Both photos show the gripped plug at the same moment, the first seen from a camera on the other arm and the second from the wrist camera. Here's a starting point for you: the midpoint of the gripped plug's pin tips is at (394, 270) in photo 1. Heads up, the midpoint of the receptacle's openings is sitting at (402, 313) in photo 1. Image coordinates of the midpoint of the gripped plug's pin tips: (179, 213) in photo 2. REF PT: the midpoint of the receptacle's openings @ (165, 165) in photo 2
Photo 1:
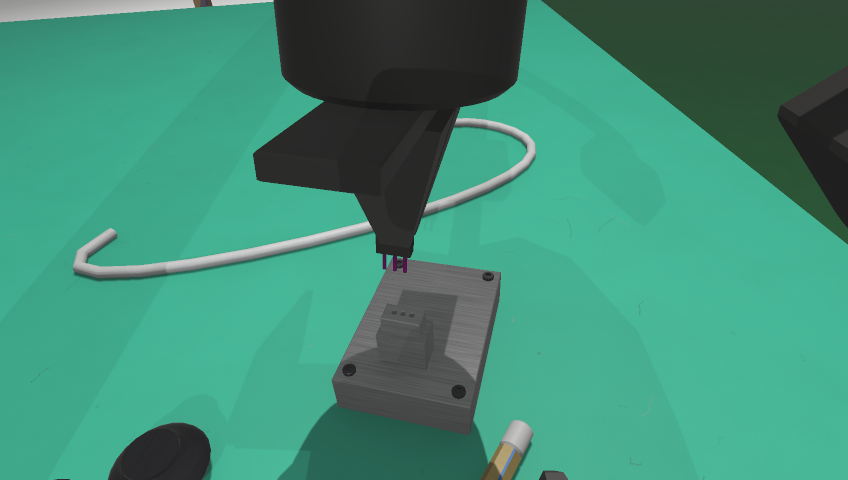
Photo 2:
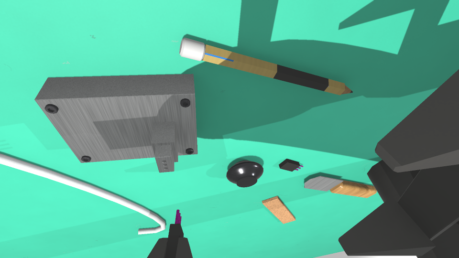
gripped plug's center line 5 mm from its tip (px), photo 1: (394, 257)
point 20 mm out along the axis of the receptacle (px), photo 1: (398, 274)
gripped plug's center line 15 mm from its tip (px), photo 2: (174, 247)
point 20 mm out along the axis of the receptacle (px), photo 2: (163, 199)
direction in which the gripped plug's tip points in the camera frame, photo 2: [-0.02, -0.72, 0.70]
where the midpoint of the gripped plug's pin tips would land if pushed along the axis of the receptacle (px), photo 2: (178, 162)
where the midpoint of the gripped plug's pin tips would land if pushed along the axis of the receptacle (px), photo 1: (401, 329)
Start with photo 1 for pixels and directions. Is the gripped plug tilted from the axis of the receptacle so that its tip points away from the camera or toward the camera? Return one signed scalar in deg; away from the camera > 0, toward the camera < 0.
-6
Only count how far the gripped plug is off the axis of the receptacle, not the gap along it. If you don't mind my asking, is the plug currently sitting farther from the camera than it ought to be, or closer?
closer
